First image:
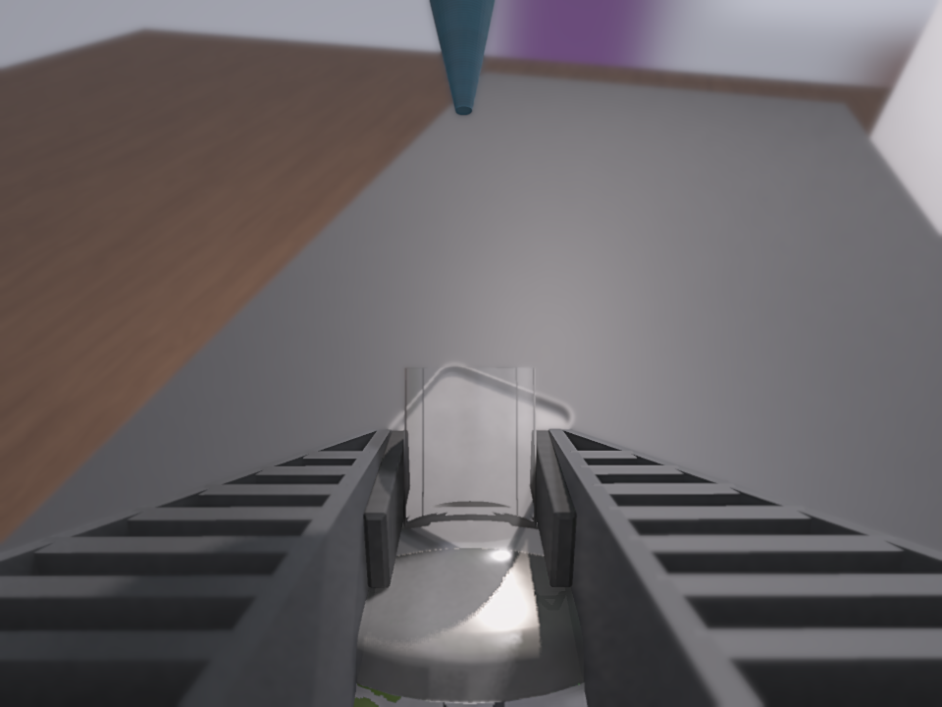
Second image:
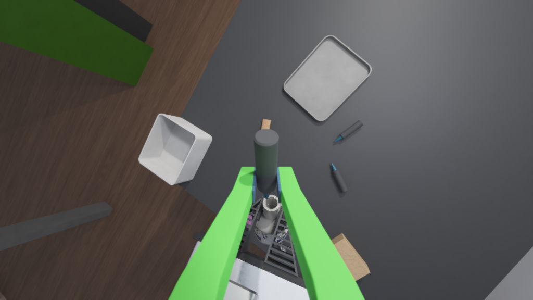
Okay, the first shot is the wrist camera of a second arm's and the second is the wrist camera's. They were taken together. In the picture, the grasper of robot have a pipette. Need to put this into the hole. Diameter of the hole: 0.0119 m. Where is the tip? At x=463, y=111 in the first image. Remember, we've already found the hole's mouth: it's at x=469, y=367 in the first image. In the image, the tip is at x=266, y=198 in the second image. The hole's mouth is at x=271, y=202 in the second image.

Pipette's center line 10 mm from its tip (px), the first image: x=462, y=21
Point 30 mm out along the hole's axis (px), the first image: x=469, y=131
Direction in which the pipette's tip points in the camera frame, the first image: [0.01, 1.00, -0.07]
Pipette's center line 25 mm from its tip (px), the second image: x=266, y=180
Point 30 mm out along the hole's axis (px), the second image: x=271, y=186
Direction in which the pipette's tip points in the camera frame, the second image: [0.00, 0.69, 0.73]
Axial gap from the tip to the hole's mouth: 27.2 mm
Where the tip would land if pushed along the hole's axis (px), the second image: x=266, y=212
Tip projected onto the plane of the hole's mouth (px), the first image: x=464, y=366
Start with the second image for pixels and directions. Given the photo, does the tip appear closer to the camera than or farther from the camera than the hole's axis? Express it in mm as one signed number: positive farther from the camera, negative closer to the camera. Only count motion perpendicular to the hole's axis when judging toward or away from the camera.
-9.8
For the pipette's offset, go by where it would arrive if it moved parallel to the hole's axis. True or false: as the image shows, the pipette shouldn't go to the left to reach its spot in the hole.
True
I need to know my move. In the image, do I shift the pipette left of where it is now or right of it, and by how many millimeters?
Right of it, 4.2 mm
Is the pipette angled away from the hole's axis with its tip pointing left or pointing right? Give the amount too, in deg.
0 deg
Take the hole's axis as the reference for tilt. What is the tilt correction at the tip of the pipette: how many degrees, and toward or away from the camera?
2° away from the camera
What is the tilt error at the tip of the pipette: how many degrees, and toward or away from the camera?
2° toward the camera
